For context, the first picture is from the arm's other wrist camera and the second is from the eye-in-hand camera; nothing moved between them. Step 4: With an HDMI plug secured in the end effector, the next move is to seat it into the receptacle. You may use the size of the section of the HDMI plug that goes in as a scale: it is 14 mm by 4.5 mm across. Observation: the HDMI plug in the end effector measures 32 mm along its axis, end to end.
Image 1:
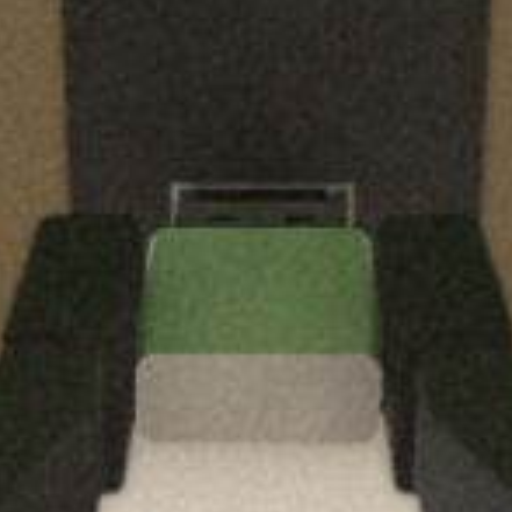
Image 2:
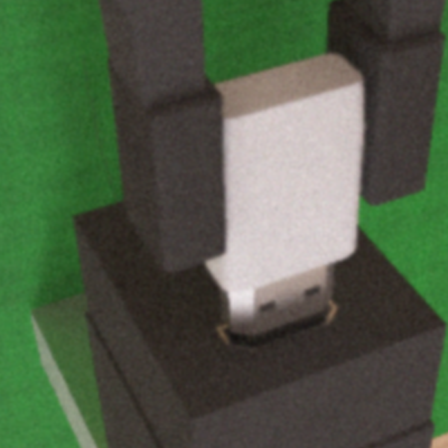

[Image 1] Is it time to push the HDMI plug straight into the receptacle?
Yes. It's lined up and straight, so guide it straight in.
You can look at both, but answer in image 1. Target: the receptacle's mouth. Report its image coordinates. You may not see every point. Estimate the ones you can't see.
(262, 216)
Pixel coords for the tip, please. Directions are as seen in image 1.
(261, 226)
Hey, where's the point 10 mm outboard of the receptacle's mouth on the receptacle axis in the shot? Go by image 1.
(262, 260)
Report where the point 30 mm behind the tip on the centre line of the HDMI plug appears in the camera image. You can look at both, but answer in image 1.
(258, 383)
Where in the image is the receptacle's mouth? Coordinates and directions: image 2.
(281, 323)
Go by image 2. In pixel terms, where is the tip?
(280, 312)
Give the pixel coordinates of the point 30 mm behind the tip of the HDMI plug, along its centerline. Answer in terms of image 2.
(282, 105)
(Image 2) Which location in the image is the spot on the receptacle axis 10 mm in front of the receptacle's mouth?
(281, 263)
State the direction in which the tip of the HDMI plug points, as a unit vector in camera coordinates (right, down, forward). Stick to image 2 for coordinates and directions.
[0.02, 0.72, 0.70]
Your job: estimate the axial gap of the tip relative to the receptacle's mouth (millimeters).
2.0 mm
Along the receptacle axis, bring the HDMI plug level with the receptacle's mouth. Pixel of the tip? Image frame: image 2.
(280, 324)
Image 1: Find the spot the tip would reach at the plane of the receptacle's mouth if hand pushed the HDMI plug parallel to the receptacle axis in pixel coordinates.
(261, 217)
